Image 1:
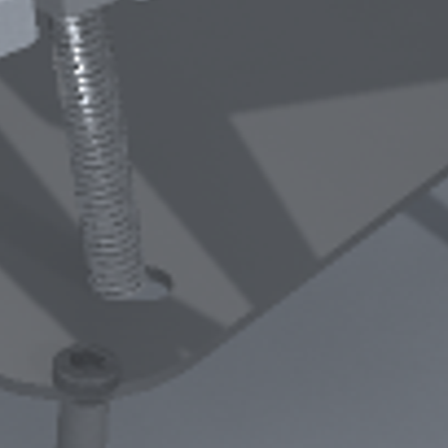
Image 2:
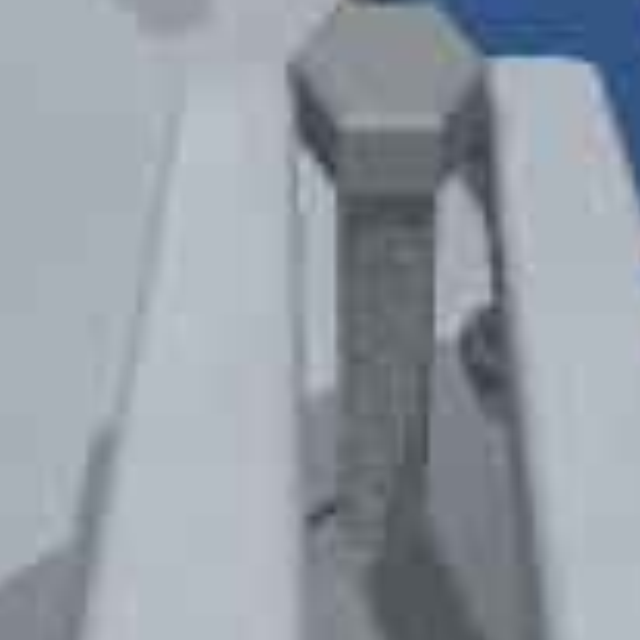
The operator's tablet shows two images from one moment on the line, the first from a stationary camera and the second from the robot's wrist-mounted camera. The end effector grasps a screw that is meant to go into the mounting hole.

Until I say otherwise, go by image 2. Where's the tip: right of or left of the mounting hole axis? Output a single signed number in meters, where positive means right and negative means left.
0.003
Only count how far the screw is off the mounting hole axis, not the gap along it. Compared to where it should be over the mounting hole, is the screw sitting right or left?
right
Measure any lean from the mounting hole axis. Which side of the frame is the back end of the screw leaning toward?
Right
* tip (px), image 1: x=119, y=283
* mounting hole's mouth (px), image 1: x=142, y=283
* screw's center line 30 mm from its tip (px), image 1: x=83, y=48
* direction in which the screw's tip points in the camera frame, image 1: [0.19, 0.67, 0.71]
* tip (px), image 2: x=382, y=524
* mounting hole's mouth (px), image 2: x=345, y=535
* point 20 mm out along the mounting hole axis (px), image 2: x=280, y=353
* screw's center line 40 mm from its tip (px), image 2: x=388, y=102
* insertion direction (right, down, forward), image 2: [0.20, 0.71, 0.68]
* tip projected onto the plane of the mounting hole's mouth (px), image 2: x=384, y=530
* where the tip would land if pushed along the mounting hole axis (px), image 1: x=118, y=288
